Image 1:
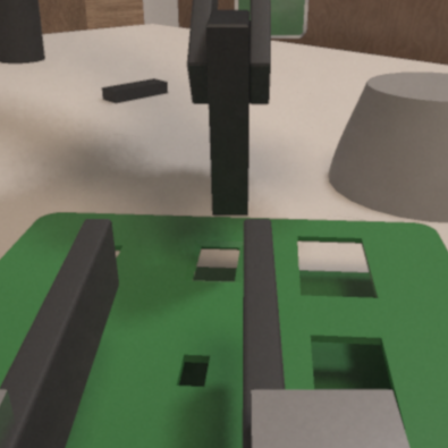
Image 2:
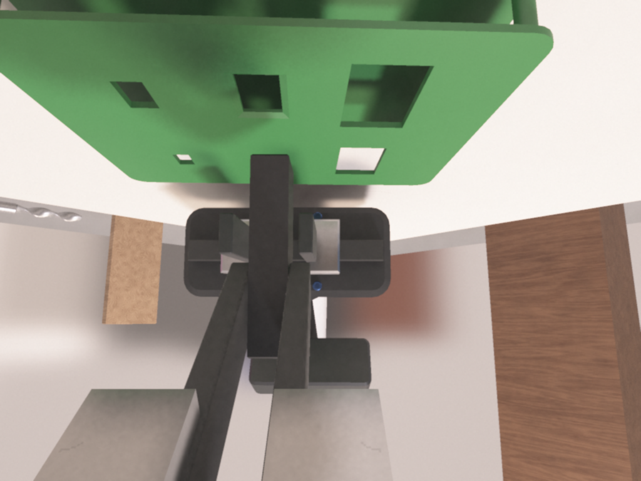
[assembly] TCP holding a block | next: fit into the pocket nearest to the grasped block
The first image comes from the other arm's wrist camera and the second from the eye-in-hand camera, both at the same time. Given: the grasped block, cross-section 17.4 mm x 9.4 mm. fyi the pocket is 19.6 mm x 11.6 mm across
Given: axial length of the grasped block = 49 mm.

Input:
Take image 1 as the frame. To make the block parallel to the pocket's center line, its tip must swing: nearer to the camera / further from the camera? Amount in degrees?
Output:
5.7° nearer

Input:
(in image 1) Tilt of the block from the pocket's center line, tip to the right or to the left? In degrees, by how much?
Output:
0.5° right

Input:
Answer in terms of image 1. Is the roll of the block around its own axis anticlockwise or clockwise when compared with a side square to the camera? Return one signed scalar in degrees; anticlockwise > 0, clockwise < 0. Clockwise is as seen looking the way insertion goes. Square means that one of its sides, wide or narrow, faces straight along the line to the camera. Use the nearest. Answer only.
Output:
-2.8

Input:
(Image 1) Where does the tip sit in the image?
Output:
[231, 200]

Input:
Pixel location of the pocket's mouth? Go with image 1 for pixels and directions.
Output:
[217, 260]

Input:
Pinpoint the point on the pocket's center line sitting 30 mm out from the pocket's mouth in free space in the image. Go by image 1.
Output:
[215, 161]

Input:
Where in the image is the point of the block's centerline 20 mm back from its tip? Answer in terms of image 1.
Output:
[230, 132]

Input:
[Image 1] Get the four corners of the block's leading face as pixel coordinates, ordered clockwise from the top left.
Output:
[217, 186], [247, 186], [246, 216], [213, 215]

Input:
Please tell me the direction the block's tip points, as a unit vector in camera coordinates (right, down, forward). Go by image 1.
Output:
[0.00, 0.88, 0.47]

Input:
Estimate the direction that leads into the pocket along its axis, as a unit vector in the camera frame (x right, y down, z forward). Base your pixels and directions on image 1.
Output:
[0.00, 0.92, 0.38]

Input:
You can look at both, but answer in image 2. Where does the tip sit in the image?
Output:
[273, 163]

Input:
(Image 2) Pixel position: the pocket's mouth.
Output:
[259, 98]

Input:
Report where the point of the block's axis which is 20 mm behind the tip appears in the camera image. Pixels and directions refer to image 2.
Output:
[272, 238]

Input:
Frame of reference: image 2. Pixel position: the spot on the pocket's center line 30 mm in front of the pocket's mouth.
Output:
[256, 204]

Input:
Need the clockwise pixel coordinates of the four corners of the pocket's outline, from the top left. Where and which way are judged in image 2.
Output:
[232, 77], [279, 78], [282, 115], [243, 114]

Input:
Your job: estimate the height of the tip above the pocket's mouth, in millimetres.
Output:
19

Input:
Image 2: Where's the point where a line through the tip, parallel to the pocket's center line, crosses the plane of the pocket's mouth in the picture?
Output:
[274, 98]

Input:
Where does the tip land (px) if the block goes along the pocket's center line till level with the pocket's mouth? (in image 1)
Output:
[231, 260]

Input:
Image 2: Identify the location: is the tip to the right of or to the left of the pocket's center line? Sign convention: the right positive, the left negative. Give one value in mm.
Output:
+4

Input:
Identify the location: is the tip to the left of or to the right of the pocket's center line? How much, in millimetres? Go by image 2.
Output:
4 mm right
